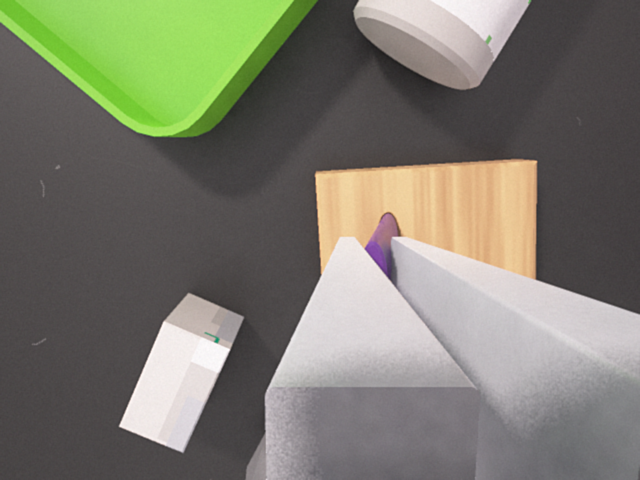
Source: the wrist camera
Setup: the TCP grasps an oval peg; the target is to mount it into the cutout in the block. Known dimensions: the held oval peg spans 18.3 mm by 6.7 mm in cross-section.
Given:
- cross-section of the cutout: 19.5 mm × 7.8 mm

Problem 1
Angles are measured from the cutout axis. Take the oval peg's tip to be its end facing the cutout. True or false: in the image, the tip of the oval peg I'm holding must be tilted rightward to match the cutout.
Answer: False
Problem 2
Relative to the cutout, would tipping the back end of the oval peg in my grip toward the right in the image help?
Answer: Yes
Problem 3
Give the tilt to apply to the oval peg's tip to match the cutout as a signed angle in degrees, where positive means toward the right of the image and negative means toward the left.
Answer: -10°
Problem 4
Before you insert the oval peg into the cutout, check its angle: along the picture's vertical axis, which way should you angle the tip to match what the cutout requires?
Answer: Up
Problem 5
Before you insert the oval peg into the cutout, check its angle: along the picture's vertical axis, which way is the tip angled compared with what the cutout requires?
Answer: Down
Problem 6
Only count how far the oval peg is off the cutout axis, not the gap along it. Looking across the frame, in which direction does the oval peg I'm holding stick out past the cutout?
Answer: To the left.
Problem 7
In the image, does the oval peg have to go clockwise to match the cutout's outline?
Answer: No.
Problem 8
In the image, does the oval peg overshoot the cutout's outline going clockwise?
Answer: Yes.
